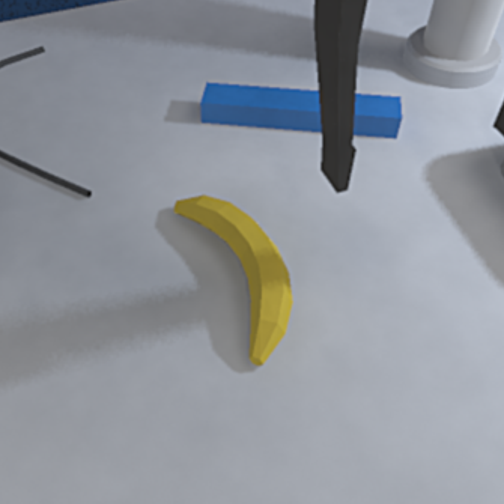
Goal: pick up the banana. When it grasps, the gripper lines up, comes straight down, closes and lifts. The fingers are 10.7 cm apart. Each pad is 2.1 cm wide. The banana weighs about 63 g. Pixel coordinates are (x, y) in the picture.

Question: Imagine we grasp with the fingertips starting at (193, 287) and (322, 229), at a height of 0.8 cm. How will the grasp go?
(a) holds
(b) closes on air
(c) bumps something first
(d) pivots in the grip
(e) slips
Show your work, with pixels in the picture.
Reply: Way in: clear.
The fingers overlap it by 1.6 cm from their tips.
Width at the pads: 3.1 cm
Once gripped, the pads press on it about 5° from head-on.
Weight: about 63 g
Center of mass: (247, 257), 0.8 cm horizontally from the middle of where it's gripped
The pads can hold that.
Answer: a
